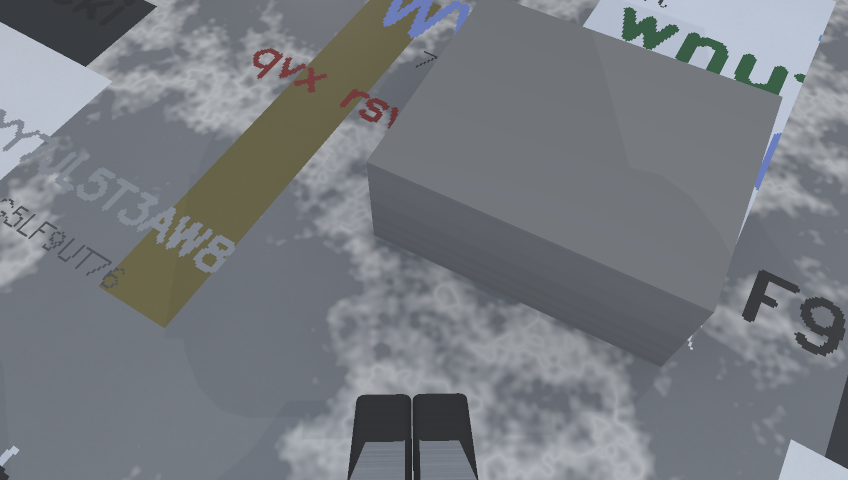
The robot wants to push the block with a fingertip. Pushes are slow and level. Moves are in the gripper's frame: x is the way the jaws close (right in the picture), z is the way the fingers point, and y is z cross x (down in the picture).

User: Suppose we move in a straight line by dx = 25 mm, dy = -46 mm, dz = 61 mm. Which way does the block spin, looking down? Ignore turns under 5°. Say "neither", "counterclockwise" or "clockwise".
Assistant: clockwise

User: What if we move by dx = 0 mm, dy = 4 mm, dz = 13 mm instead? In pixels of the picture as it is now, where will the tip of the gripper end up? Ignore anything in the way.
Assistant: (412, 411)
